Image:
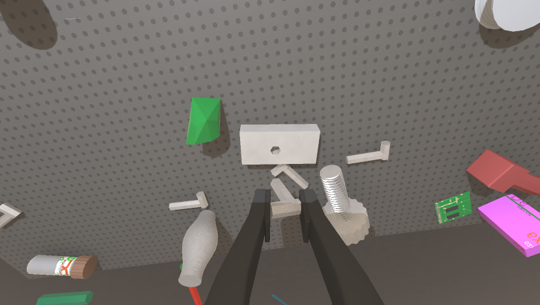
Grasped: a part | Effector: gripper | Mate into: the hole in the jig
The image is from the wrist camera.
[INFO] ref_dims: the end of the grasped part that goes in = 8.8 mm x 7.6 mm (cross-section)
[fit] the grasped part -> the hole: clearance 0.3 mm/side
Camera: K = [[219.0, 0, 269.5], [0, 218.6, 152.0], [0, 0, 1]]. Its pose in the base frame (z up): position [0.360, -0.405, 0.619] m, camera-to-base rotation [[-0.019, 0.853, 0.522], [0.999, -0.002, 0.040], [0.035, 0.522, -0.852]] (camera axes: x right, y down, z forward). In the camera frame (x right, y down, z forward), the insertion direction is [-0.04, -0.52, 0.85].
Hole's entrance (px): (275, 150)
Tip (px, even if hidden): (275, 183)
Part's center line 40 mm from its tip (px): (294, 210)
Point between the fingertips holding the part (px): (284, 198)
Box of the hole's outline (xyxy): [270, 146, 280, 154]
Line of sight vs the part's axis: 27 degrees
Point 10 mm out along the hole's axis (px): (276, 156)
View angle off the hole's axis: 31 degrees
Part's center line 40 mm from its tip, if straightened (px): (279, 227)
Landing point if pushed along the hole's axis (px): (273, 153)
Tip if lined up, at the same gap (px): (278, 179)
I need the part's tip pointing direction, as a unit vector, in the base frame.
[0.28, -0.20, -0.94]
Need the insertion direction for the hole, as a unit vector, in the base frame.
[0.00, 0.00, -1.00]
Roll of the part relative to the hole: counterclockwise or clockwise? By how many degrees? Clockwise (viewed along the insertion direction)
Can't tell exactly from this view: probably between 15 degrees clockwise and 13 degrees counterclockwise. I'd look again from closer, or from another side.
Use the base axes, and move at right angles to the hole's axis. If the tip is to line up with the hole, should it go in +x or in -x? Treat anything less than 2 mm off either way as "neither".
-x
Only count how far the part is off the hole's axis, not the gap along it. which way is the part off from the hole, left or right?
left
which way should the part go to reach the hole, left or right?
right
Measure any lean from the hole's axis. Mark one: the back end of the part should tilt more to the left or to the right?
left
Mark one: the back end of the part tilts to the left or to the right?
right
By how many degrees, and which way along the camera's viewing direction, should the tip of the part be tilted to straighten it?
15° toward the camera
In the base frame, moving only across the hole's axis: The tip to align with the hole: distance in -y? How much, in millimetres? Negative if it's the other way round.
-2.1
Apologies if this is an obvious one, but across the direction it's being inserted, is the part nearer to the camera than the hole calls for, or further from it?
further
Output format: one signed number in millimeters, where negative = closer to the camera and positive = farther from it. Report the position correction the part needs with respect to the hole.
-2.6
